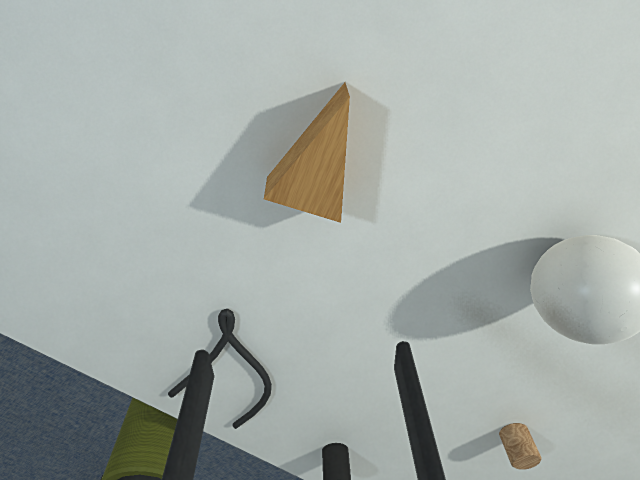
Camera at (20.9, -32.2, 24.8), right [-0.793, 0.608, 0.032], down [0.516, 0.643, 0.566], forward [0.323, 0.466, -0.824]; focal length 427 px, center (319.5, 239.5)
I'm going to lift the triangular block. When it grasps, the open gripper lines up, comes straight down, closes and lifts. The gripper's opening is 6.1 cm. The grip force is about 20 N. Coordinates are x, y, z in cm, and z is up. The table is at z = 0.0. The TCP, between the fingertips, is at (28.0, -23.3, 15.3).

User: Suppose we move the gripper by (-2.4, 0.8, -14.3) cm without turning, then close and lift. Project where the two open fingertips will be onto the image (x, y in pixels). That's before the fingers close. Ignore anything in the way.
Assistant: (292, 160) and (393, 157)

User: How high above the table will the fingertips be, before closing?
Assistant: 1.0 cm

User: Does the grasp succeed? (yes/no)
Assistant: no

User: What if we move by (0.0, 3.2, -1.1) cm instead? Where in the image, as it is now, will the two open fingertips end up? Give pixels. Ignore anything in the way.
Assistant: (276, 382) and (432, 375)

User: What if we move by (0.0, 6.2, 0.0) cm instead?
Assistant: (323, 440) and (475, 433)

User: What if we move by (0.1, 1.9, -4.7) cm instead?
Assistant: (259, 300) and (395, 295)

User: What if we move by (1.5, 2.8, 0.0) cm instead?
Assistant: (238, 417) and (400, 410)
